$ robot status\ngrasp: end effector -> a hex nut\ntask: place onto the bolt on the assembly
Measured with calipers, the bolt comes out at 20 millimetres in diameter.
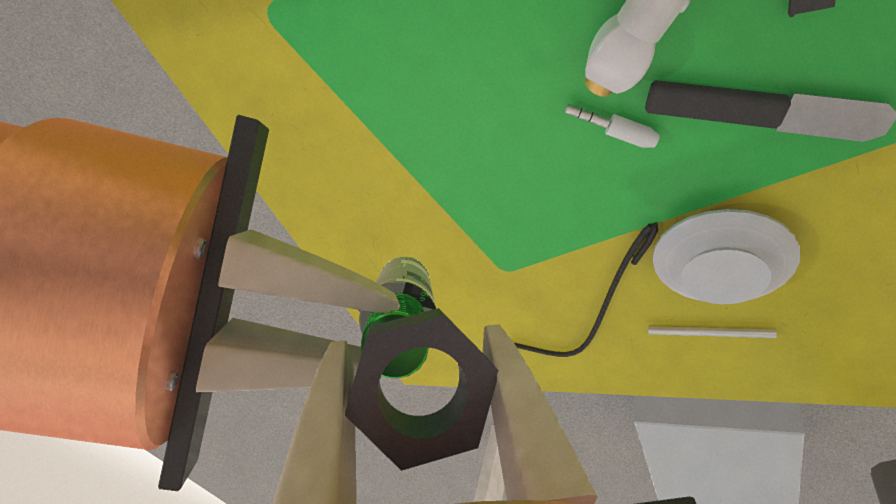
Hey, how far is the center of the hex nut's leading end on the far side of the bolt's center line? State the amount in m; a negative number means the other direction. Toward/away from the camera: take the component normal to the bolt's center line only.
0.005

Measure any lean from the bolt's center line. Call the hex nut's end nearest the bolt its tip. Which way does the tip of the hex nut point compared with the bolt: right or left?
Left

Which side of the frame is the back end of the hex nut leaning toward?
Right

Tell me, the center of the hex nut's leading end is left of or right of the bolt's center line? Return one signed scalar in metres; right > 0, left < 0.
0.007

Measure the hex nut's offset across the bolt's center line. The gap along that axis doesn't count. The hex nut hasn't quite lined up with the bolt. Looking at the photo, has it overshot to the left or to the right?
It has overshot to the right.

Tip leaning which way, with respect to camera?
Away from the camera.

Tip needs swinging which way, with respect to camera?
Toward the camera.

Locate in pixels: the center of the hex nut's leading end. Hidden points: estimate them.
[419, 375]

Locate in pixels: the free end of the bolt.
[394, 345]

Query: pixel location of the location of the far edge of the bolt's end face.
[393, 377]

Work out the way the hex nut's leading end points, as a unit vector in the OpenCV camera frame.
[-0.10, 0.00, 0.99]

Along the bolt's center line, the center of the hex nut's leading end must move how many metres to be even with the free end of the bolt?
Can't tell exactly from nearly end-on: about 0.000 to 0.014 m. A side view would help.

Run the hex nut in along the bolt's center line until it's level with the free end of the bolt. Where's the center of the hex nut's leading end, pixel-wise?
[419, 363]
